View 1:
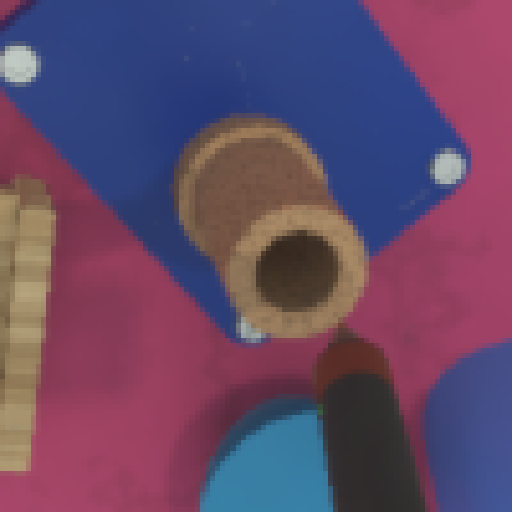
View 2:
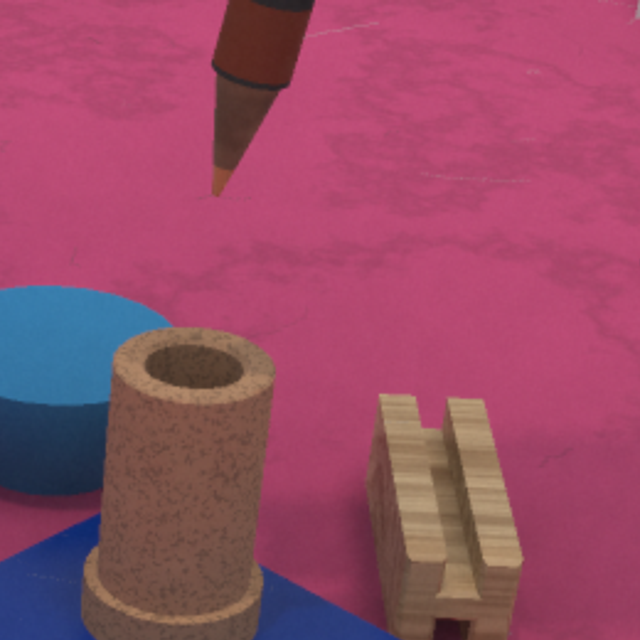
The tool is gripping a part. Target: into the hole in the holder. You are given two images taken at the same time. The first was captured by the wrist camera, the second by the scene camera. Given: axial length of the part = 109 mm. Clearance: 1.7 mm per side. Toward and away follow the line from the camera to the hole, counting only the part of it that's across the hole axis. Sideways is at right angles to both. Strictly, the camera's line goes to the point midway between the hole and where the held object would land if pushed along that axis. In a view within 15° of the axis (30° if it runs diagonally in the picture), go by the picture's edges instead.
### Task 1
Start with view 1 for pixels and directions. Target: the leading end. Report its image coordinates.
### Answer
(341, 324)

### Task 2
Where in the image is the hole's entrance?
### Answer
(298, 274)

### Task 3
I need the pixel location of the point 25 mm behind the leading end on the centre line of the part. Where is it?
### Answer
(356, 400)

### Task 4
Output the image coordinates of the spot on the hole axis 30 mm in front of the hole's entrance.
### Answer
(346, 353)

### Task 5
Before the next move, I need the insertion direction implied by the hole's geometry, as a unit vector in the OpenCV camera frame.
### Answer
[-0.24, -0.45, 0.86]

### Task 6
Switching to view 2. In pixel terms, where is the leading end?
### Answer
(215, 194)

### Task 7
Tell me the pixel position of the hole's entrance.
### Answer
(194, 362)

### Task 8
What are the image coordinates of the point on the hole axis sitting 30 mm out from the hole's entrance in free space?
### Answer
(214, 161)

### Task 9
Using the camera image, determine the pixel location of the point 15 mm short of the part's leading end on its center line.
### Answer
(246, 88)

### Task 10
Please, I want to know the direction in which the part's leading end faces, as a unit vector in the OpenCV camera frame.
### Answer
[-0.19, 0.78, 0.59]

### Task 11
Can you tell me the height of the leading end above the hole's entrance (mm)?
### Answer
26.6 mm

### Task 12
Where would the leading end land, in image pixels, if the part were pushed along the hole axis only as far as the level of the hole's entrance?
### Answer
(197, 373)

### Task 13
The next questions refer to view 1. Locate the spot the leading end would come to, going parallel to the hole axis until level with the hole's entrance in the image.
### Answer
(299, 256)

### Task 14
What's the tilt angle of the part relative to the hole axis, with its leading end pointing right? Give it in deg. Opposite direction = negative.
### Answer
8

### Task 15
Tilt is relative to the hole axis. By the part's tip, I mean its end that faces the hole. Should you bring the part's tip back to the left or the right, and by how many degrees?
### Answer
The left, 8°

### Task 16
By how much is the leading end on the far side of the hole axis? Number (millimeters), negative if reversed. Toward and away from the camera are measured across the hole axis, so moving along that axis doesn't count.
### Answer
-2.7

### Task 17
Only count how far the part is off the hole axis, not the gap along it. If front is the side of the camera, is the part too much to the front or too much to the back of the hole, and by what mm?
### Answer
Too much to the front, 2.7 mm.

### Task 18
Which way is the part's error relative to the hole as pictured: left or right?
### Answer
Right

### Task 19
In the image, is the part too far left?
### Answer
No

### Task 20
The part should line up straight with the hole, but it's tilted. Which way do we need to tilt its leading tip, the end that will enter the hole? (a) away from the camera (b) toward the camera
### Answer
b

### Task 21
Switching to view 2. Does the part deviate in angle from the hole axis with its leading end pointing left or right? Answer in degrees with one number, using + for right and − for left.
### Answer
-10

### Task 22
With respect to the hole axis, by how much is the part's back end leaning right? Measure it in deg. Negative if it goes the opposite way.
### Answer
10
